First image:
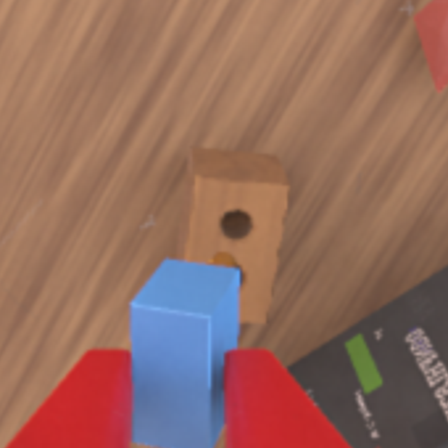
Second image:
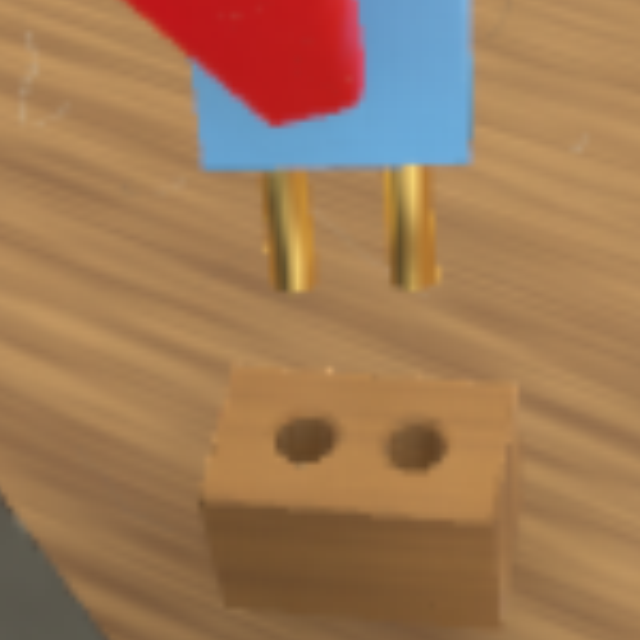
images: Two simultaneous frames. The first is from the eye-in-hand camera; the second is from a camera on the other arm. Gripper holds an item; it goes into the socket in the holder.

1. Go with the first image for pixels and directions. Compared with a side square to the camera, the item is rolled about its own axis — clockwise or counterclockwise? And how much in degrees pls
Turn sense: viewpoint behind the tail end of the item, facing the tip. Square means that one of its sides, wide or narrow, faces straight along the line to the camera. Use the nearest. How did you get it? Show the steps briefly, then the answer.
Across its tip, its midline runs from (212, 290) to (235, 294)
Square to the camera, that would run from (213, 286) to (234, 299)
So it's rolled about 27° counterclockwise
Answer: 27° counterclockwise
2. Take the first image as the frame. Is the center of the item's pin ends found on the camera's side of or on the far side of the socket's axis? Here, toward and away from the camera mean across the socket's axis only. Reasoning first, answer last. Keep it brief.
The first image: tip at (224, 292), socket at (232, 253)
The second image: tip at (353, 281), socket at (359, 439)
Let g be the gap along the axis, d the offset away from the first image's camera, and s the offset to the right in the first image
s ≈ -3.3 mm
In the first image it looks 6.7 mm out along the axis: 0.43 g + 0.9 d + 0.02 s = 6.7
In the second image it looks 15.8 mm out along the axis: 0.66 g - 0.04 d - 0.75 s = 15.8
Solving: g = 20.1 mm, d = -2.1 mm
Answer: camera's side
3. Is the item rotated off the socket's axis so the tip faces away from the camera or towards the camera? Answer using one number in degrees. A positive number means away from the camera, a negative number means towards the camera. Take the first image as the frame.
+4
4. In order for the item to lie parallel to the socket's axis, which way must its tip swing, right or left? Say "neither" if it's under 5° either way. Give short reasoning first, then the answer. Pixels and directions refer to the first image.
Tip at (224, 292)
30 mm back along its center line: (174, 375)
If it were straight, that would be at (241, 380)
The difference has a component of 64.8 px left
At about 6.32 px/mm, that's 64.8 / 6.32 = 10.3 mm
Its tail end leans asin(10.3 / 30) = 20° that way, so its tip points right
Answer: left
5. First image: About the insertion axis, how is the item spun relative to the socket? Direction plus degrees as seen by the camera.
CCW 7°
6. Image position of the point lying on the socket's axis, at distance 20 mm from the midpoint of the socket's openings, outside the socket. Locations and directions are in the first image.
(243, 297)
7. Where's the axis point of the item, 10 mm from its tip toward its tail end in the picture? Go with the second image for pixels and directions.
(346, 188)
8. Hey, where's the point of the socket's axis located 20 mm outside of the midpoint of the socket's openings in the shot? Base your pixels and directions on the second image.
(340, 309)
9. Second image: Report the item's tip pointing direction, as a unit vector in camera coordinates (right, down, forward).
[0.04, 0.82, 0.58]
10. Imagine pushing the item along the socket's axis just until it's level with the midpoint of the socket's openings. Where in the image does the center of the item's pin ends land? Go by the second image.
(372, 414)
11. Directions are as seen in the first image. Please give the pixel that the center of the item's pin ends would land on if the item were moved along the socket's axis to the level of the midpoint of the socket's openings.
(215, 248)
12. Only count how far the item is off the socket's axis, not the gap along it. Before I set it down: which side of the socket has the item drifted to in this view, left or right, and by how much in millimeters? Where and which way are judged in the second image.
Right, 1.8 millimeters
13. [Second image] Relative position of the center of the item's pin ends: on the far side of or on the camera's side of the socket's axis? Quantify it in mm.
3.4 mm to the far side
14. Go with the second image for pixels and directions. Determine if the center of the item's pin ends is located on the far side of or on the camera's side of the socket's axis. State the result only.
far side
